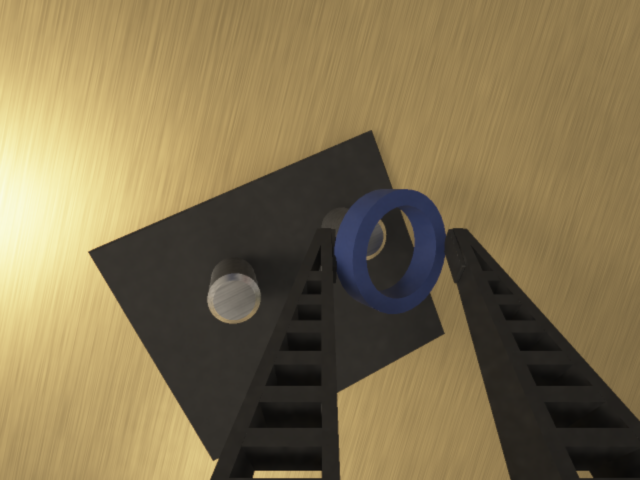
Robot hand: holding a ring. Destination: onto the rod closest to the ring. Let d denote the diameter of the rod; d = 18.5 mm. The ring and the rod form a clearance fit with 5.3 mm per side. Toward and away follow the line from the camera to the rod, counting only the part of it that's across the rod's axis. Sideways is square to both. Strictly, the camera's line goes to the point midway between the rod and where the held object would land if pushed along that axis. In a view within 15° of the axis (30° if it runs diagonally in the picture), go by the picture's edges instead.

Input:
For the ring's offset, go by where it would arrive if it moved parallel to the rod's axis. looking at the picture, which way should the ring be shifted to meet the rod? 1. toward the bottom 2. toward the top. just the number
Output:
2
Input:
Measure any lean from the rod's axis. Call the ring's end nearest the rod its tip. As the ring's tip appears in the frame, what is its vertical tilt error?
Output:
Tip tilted down
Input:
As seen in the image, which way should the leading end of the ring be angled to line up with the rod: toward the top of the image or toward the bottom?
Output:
top
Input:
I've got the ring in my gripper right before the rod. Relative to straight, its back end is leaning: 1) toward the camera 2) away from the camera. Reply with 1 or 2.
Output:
2
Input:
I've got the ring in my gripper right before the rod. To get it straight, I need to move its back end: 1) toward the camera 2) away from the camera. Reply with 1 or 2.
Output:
1
